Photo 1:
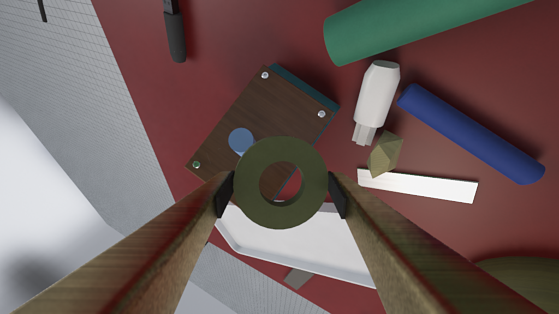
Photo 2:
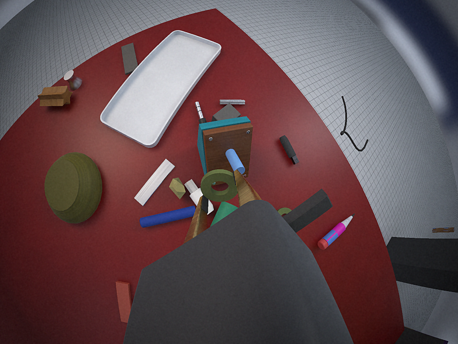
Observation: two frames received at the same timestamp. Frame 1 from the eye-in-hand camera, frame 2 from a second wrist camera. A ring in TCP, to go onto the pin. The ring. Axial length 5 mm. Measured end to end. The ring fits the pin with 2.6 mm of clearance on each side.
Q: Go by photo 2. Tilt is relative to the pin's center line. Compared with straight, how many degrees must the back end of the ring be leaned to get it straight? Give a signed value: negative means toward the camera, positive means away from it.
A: +13°
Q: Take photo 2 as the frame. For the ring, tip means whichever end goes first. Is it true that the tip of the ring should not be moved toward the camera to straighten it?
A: No
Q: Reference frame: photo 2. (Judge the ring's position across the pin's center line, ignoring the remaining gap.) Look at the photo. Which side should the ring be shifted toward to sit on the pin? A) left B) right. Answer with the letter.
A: B
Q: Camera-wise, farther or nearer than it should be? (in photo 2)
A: Nearer
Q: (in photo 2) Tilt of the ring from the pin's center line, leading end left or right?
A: Right
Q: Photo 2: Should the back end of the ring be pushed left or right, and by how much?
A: Right, 13°
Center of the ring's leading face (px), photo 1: [280, 180]
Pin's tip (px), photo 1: [240, 140]
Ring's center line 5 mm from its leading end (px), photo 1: [282, 184]
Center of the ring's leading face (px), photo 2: [219, 184]
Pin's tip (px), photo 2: [240, 171]
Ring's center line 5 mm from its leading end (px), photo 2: [219, 188]
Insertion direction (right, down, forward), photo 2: [-0.32, -0.67, 0.67]
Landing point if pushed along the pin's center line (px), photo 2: [215, 173]
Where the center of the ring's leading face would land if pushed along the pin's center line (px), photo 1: [280, 181]
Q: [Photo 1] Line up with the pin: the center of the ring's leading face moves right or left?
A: Left
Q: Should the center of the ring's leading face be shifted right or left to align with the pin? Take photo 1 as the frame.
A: Left
